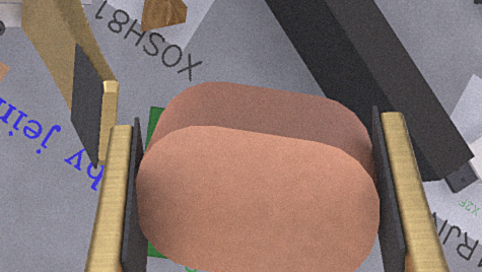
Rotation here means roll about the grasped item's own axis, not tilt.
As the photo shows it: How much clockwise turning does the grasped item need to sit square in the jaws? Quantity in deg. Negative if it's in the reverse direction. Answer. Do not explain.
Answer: -11

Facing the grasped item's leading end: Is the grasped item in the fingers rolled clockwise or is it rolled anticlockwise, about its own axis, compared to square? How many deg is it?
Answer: 11 degrees anticlockwise

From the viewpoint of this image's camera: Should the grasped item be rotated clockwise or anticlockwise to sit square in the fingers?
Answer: Anticlockwise

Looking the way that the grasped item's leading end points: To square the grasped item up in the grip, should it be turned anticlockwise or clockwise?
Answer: Anticlockwise
